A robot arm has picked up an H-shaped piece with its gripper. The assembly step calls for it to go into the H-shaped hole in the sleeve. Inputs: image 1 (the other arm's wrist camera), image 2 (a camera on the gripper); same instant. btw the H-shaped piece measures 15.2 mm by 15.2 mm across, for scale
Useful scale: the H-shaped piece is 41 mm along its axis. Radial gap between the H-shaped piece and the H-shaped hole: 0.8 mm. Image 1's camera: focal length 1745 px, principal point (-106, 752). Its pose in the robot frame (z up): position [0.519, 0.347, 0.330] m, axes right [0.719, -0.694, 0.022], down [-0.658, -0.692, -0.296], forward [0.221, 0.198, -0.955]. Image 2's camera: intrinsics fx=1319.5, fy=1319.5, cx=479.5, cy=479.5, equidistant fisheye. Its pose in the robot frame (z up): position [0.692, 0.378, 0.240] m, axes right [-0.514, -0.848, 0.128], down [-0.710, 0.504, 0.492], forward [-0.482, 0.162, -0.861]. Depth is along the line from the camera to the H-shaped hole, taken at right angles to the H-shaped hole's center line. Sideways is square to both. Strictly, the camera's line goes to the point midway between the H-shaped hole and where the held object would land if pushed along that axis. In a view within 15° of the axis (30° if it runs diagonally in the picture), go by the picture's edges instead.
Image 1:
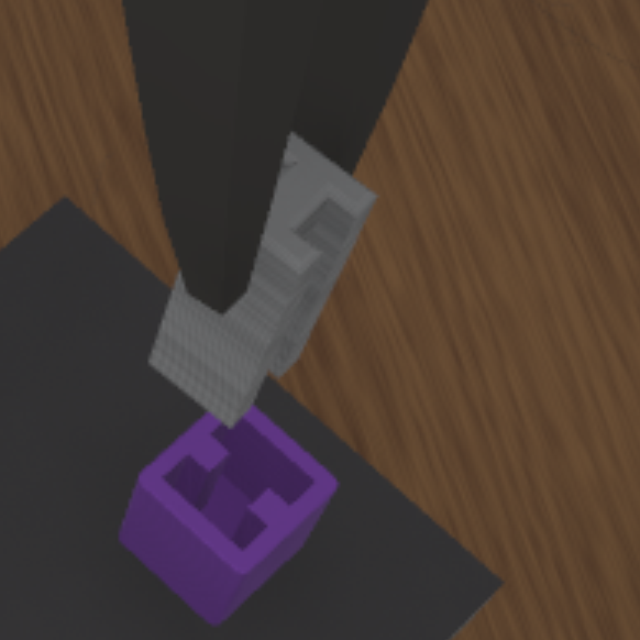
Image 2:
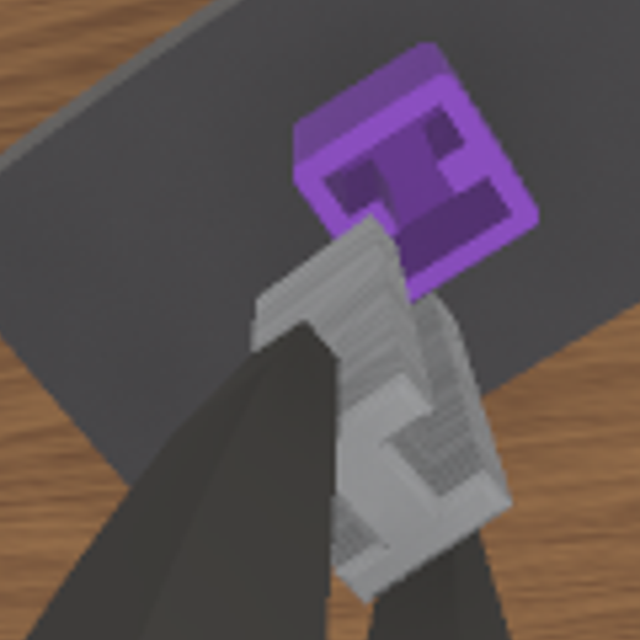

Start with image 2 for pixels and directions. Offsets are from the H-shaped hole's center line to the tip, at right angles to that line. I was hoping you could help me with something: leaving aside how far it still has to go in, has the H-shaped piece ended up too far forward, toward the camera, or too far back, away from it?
back
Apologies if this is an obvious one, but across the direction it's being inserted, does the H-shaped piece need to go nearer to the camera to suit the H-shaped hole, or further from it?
nearer
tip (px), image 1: (221, 364)
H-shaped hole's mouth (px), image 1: (238, 479)
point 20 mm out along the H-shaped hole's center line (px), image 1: (268, 417)
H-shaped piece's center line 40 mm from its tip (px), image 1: (290, 198)
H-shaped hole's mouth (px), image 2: (418, 196)
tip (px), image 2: (356, 306)
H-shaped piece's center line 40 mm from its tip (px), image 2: (382, 492)
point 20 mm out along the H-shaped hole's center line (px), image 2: (433, 252)
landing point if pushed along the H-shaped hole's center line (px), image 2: (348, 238)
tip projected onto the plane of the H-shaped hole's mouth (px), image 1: (193, 436)
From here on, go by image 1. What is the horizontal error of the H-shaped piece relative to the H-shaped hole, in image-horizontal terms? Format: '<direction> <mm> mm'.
left 9.1 mm
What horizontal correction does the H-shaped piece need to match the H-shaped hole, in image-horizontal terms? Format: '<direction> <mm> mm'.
right 9.1 mm
